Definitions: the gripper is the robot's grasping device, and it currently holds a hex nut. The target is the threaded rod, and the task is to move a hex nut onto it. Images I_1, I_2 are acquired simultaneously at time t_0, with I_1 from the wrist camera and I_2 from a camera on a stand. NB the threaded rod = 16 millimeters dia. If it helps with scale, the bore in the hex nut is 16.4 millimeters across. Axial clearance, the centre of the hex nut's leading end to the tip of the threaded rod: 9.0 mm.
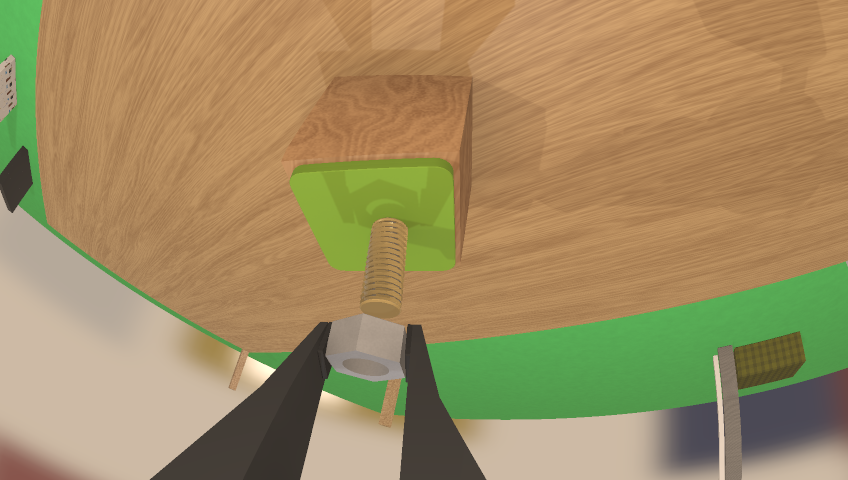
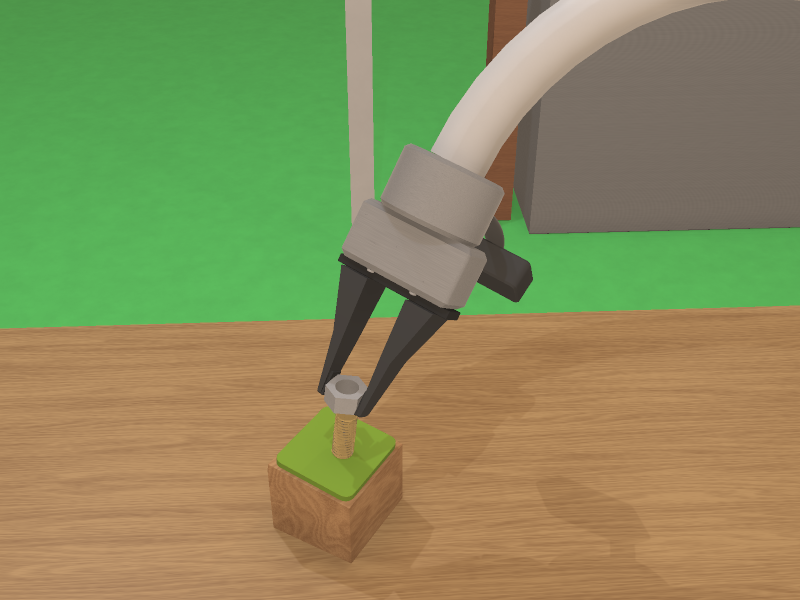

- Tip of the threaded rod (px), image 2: (346, 413)
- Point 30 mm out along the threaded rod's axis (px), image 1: (371, 389)
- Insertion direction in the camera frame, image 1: [0.05, -0.82, 0.57]
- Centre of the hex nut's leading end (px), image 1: (371, 332)
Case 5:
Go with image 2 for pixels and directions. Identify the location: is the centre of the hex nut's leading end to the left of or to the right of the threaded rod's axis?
Left
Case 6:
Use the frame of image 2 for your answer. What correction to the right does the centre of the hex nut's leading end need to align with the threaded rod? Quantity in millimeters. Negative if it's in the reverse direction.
2
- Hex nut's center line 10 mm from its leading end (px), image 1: (367, 358)
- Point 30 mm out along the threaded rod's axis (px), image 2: (350, 381)
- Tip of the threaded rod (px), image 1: (380, 310)
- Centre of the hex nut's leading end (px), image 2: (345, 402)
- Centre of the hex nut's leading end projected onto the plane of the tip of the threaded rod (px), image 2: (344, 411)
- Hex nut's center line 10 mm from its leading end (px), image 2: (346, 391)
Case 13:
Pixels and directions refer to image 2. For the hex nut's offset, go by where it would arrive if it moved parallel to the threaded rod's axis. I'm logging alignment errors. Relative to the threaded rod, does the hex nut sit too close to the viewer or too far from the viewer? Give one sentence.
It sits too far from the viewer.
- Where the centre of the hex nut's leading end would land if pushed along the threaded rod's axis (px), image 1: (374, 310)
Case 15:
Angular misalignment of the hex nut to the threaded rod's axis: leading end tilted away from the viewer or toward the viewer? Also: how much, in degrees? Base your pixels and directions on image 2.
Toward, 4.8°
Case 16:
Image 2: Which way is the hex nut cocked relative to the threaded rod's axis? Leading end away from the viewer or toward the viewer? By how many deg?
Toward, 4.8°
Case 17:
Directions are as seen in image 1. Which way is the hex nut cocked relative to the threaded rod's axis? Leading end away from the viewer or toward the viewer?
Away
